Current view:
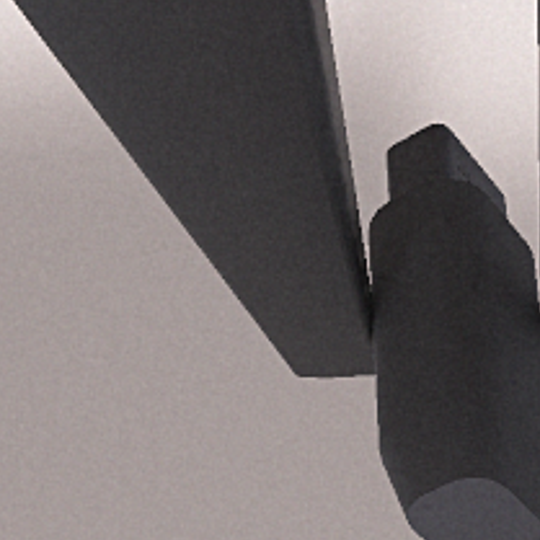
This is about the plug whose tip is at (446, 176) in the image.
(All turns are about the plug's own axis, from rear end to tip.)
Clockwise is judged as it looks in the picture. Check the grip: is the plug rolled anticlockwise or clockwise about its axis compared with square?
anticlockwise
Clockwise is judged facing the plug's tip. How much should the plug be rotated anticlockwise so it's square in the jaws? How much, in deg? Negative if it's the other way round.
30
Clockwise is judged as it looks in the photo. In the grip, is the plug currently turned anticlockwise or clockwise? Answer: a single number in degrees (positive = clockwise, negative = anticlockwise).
-30
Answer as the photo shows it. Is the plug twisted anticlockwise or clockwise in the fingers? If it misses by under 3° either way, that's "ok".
anticlockwise
